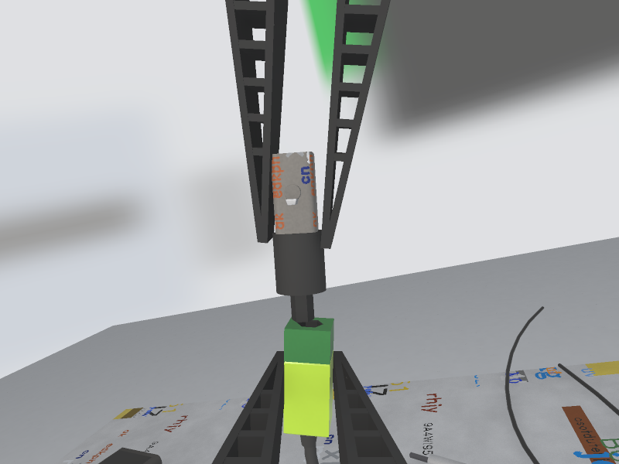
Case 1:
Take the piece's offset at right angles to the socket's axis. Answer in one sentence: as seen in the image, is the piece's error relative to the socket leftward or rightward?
Its error is leftward.

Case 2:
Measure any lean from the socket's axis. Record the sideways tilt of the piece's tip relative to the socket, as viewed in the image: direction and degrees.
Right, 4°
